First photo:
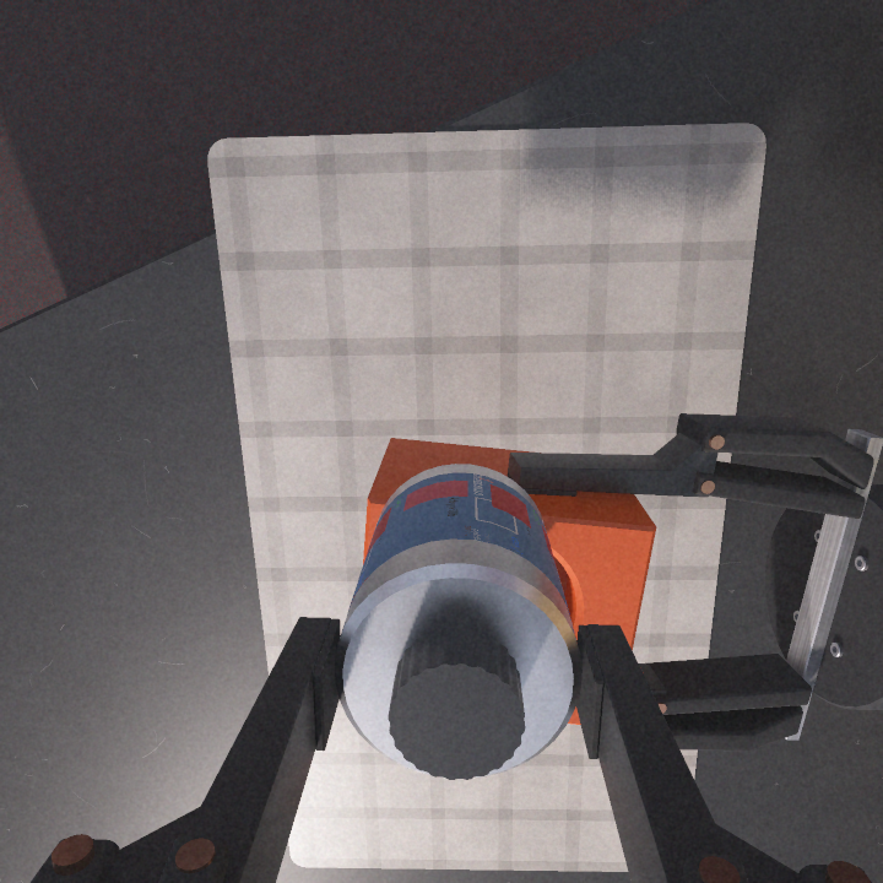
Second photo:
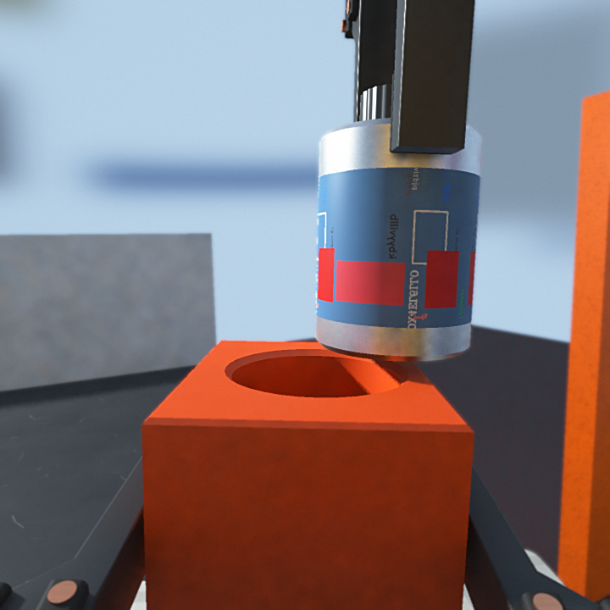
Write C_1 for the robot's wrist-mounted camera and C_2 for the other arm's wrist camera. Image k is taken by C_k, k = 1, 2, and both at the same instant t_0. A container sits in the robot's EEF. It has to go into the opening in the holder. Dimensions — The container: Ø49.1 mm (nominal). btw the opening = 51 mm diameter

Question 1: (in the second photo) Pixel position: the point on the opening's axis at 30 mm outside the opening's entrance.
[318, 269]
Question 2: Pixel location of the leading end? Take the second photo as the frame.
[390, 344]
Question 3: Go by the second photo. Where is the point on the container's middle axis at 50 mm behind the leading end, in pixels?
[396, 188]
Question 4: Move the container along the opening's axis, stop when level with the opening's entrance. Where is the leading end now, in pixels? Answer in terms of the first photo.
[460, 535]
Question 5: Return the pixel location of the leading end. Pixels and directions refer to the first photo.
[460, 543]
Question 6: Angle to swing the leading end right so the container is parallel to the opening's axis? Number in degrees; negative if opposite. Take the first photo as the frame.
0
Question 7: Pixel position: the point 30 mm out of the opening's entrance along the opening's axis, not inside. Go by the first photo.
[497, 671]
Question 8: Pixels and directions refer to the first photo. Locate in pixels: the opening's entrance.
[493, 612]
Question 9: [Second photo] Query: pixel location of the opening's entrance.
[316, 368]
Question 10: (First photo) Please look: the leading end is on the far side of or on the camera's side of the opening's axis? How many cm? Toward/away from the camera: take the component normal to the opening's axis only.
Camera's side, 2.56 cm
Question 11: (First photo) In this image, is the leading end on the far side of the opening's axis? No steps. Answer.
No
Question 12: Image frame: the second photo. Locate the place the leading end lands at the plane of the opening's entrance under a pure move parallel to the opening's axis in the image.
[389, 360]
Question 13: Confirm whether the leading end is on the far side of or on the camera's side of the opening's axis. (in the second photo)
Far side
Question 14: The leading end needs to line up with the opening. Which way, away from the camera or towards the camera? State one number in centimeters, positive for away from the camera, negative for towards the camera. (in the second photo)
-1.47
